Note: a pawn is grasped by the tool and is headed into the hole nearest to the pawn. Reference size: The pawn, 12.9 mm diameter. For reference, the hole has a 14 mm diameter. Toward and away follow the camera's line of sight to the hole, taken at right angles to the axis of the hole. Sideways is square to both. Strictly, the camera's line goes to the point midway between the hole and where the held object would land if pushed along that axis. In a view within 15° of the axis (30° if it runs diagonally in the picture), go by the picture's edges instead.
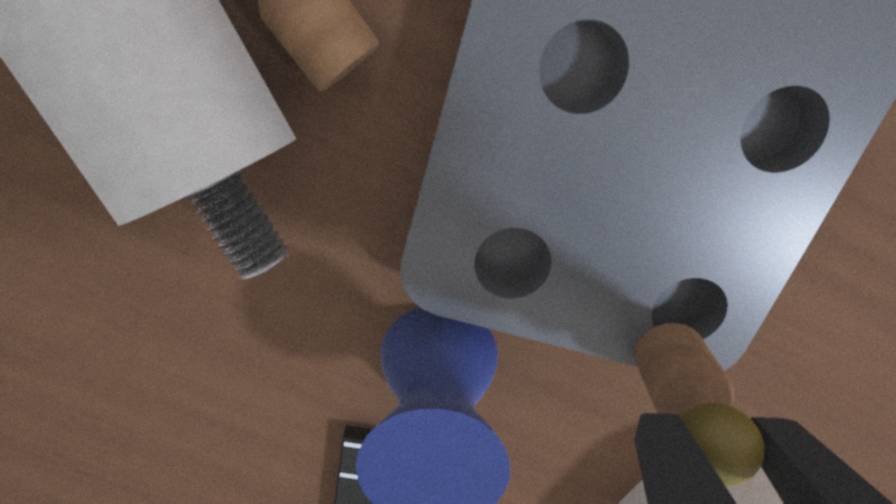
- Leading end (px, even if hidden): (668, 351)
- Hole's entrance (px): (689, 311)
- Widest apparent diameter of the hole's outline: 78 px
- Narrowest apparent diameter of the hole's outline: 63 px
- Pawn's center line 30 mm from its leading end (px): (733, 470)
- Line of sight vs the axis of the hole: 37°
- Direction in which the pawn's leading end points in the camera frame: [0.09, -0.38, 0.92]
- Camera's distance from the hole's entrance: 10.8 cm
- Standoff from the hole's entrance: 0.6 mm
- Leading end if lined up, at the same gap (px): (690, 313)
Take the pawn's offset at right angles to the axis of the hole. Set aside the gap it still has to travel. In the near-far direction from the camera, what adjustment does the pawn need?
Move it nearer the camera.
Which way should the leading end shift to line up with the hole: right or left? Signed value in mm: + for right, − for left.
7.5
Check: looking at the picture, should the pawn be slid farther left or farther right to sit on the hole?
Farther right
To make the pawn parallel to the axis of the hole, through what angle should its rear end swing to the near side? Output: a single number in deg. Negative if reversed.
-3
